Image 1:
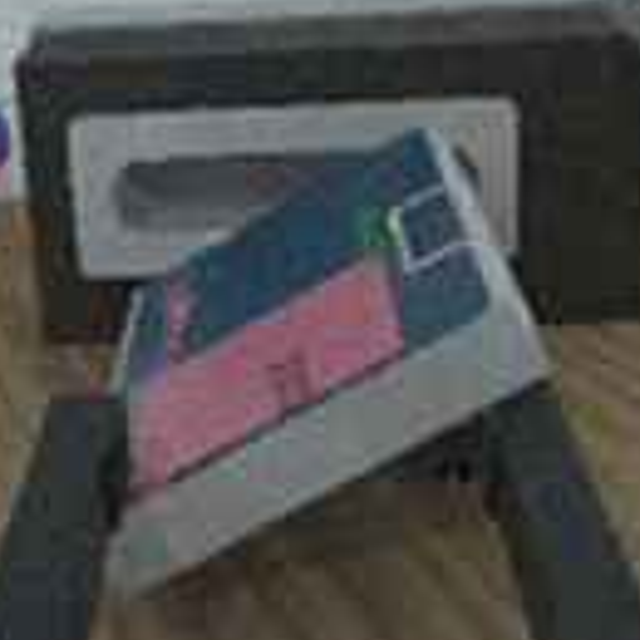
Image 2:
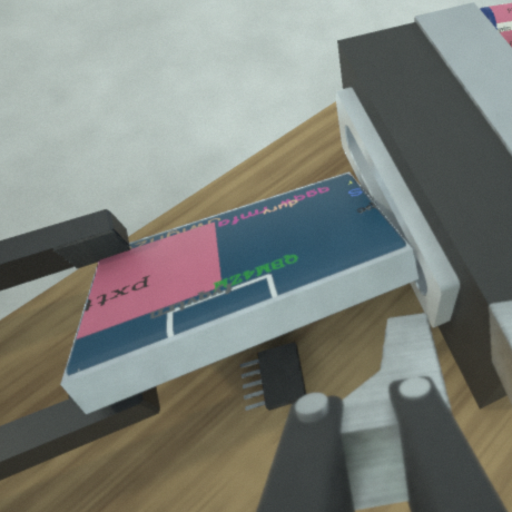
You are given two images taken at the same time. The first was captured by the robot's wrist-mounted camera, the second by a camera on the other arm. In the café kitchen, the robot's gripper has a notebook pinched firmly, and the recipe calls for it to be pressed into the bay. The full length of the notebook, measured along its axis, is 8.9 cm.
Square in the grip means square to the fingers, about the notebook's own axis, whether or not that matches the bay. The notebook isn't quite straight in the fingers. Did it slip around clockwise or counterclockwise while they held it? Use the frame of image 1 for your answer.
It slipped around counterclockwise, 29 degrees.

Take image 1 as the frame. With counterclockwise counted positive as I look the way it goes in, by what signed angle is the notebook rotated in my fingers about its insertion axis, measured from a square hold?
29°

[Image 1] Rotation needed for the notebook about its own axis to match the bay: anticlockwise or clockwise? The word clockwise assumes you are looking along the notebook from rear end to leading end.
clockwise

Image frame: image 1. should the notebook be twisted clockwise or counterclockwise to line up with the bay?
clockwise

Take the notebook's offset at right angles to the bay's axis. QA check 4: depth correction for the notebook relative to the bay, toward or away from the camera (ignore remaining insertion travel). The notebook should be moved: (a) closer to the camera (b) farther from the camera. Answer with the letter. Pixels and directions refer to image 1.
a
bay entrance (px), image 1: x=294, y=193
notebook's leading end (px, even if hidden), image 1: x=293, y=233
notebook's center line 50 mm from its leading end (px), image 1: x=299, y=337
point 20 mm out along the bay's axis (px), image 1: x=296, y=227
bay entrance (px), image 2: x=382, y=204
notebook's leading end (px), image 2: x=378, y=217
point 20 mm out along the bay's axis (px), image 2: x=324, y=224
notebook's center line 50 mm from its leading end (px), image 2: x=231, y=269
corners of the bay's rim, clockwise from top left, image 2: x=343, y=118, x=427, y=279, x=424, y=300, x=347, y=147
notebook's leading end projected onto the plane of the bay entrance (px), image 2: x=381, y=215
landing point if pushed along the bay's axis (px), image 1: x=293, y=231
